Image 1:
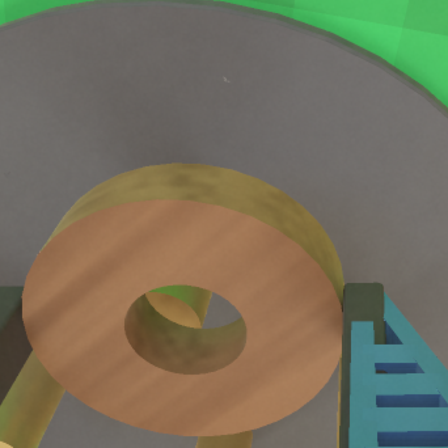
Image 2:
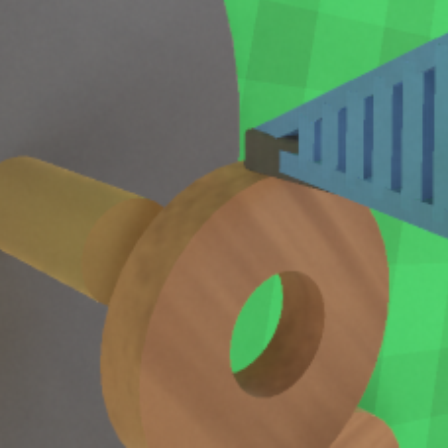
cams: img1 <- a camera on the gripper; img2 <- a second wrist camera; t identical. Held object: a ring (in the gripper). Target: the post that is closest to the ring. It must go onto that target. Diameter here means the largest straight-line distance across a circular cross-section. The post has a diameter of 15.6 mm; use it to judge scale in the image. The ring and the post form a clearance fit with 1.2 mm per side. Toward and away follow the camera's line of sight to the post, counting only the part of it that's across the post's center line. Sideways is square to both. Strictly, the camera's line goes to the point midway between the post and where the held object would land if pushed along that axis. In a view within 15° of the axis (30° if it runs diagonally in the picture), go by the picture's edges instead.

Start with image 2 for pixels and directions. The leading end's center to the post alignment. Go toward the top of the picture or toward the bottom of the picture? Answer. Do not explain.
Up
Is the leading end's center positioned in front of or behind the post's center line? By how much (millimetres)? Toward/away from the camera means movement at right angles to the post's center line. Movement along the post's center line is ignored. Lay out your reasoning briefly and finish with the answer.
Image 2: leading end at [237, 313], post at [130, 252]
Image 1: leading end at [199, 287], post at [157, 324]
Let g be the gap along the axis, d the offset away from image 2's camera, and s the offset downward in image 2
s ≈ 1.7 mm
In image 2 it looks 18.4 mm out along the axis: 0.58 g + 0.81 d - 0.01 s = 18.4
In image 1 it looks -7.2 mm out along the axis: 0.74 g - 0.67 d + 0.09 s = -7.2
Solving: g = 6.5 mm, d = 18.1 mm
Answer: 18.1 mm behind
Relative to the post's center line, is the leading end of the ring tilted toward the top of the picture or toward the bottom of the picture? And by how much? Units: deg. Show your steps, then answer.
Leading end at [237, 313]
10 mm back along its center line: [281, 334]
If it were straight, that would be at [280, 333]
The difference has a component of 0.9 px toward the bottom of the picture
At about 7.47 px/mm, that's 0.9 / 7.47 = 0.1 mm
Its back end leans asin(0.1 / 10) = 1° that way, so its leading end points toward the top of the picture
Answer: 1° up
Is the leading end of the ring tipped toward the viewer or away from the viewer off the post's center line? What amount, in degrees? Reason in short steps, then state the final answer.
If it were straight, the ring would be seen about 43° from end-on
It's seen about 44° from end-on
Its back end leans 44 - 43 = 1° away from the viewer, so its leading end points toward the viewer
Answer: 1° toward
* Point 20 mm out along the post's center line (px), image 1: [121, 421]
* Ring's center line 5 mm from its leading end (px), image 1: [192, 309]
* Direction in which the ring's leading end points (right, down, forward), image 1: [-0.02, -0.47, 0.88]
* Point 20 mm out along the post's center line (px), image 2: [213, 288]
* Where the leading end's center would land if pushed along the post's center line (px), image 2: [212, 301]
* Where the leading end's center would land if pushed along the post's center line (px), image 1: [207, 261]
